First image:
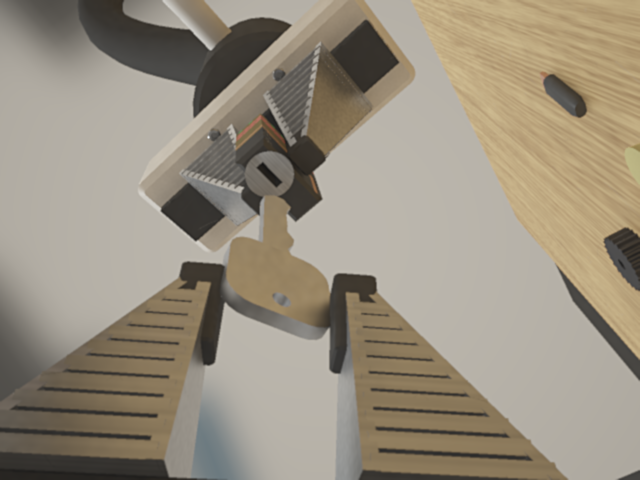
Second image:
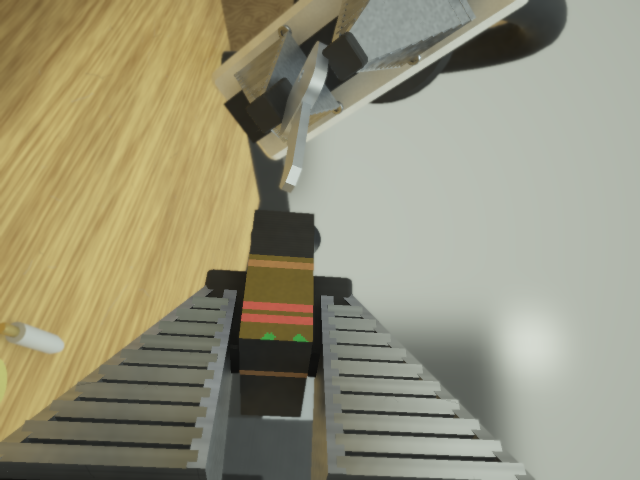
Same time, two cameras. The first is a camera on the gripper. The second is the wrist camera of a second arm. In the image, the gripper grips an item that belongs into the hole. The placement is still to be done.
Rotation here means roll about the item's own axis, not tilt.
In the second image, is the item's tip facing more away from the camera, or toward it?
toward

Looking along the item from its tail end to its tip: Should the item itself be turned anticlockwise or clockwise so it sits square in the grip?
anticlockwise
